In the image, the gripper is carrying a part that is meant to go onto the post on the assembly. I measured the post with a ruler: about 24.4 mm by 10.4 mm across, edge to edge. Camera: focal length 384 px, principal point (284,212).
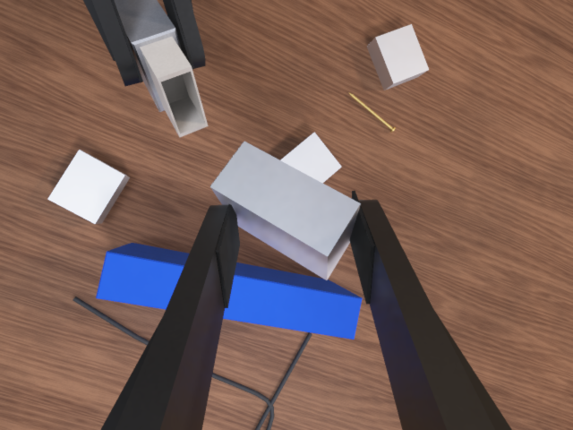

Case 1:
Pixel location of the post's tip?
(185,104)
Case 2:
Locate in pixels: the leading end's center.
(238,186)
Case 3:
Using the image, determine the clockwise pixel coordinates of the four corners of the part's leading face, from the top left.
(243,140), (261,187), (234,224), (209,186)
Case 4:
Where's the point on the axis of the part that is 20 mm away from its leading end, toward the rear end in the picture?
(299,222)
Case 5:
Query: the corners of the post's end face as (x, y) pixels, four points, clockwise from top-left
(157,78), (191,66), (208,126), (179,137)
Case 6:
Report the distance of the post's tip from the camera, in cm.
12.9 cm
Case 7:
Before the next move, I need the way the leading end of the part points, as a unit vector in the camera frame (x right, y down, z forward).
[-0.83, -0.48, 0.27]
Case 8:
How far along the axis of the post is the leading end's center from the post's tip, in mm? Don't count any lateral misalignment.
34.9 mm
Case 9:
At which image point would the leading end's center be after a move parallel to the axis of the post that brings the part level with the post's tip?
(192,109)
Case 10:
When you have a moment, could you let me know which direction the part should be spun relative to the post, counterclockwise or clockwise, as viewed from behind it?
Clockwise
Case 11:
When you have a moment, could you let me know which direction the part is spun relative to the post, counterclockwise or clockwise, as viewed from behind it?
Counterclockwise
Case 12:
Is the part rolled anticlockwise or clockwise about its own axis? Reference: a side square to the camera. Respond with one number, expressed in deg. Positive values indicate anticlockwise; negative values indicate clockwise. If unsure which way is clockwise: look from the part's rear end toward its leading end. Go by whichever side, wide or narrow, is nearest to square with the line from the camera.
-15
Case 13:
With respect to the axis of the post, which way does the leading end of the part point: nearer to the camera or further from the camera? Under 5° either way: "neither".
nearer
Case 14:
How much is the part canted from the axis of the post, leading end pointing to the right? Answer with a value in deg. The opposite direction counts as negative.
-27
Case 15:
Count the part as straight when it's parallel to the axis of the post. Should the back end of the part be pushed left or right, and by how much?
Left, 27°
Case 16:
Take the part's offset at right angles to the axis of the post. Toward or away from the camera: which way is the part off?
Away from the camera
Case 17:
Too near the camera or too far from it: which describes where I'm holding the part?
Too far from it.
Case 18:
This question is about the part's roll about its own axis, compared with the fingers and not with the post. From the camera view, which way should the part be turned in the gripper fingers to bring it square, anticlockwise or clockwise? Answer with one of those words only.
clockwise
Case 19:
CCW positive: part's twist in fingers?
+6°
